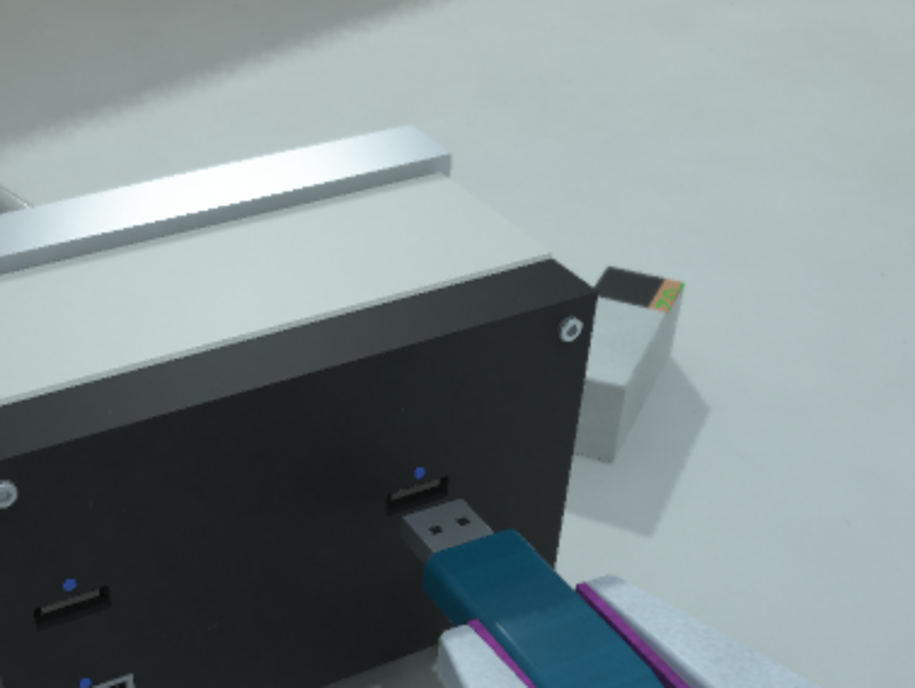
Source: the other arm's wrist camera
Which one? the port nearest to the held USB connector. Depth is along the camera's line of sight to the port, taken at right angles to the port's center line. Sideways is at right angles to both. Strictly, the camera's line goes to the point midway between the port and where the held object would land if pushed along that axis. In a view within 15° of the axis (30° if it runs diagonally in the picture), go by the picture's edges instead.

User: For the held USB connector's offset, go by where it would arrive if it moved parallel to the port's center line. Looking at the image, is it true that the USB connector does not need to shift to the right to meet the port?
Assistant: No
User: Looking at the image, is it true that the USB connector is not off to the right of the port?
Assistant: Yes
